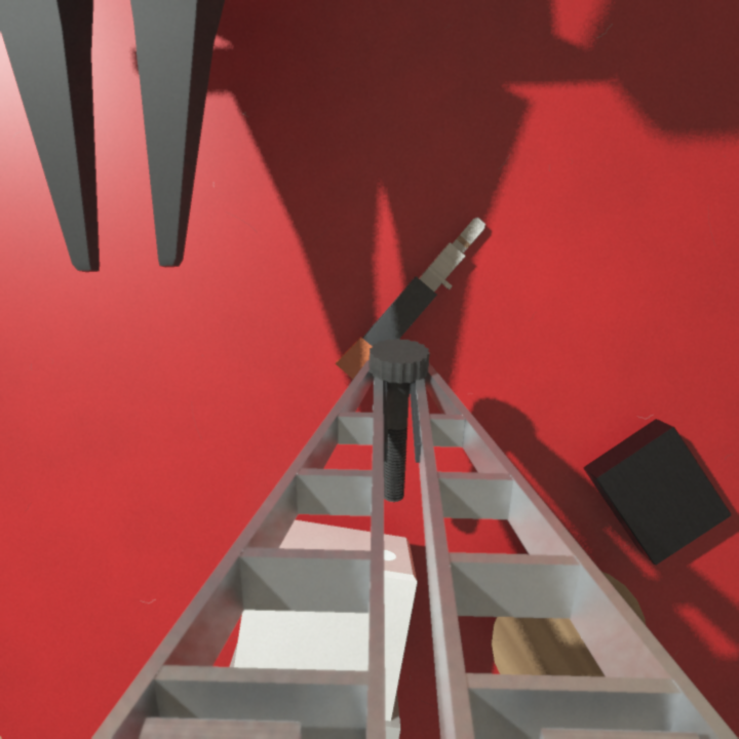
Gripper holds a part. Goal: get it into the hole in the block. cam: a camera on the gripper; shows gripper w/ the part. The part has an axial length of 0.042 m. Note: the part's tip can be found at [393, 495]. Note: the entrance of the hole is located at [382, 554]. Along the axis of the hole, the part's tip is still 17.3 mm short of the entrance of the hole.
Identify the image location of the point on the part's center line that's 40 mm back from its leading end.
[399, 359]
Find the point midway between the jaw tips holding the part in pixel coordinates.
[397, 368]
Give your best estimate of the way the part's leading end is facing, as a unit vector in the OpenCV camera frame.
[-0.02, 0.90, 0.44]
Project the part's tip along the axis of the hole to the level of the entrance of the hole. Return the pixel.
[382, 557]
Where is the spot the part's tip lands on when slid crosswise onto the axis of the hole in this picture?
[393, 493]
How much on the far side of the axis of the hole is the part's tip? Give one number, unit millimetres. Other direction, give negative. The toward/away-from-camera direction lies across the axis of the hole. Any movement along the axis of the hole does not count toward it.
-2.3
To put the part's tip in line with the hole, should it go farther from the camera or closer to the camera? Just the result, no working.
Farther
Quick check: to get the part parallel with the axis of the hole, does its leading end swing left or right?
Left
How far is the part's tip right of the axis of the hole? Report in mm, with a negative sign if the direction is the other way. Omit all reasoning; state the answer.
0.0
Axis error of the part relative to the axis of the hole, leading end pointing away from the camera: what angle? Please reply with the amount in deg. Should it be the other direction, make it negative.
19.6
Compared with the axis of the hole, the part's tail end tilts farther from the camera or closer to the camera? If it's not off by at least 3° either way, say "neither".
Closer
